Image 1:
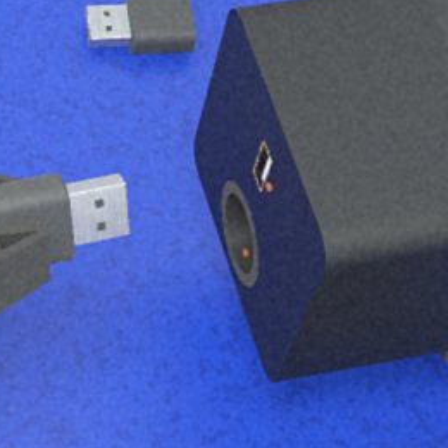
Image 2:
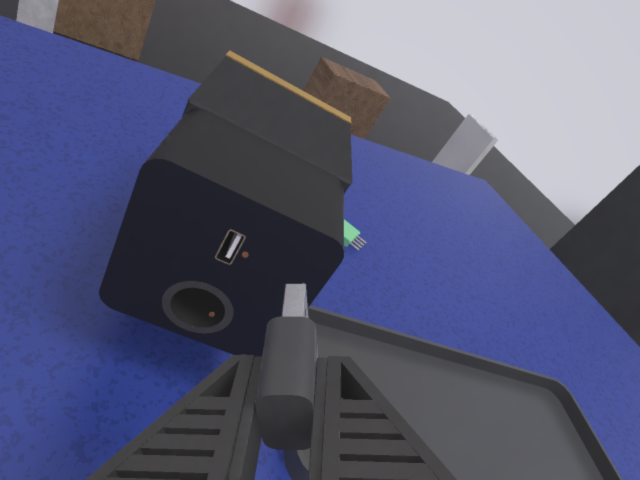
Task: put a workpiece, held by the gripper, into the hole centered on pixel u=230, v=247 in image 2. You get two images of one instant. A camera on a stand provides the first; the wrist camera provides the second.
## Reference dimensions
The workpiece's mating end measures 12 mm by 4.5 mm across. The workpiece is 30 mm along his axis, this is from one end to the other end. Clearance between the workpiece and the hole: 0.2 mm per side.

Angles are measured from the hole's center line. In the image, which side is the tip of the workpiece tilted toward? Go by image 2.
Left
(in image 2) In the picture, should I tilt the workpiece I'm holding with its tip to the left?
No
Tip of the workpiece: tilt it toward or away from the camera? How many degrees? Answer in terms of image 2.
Away, 2°
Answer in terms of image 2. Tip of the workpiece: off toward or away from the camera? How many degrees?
Toward, 2°
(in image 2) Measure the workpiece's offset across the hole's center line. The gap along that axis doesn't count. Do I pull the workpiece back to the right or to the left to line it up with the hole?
left
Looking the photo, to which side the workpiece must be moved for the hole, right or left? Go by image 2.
Left
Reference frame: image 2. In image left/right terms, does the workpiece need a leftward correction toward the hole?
Yes
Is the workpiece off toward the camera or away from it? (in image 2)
toward
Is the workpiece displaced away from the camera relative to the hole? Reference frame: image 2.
No
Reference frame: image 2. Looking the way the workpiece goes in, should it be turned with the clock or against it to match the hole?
With it
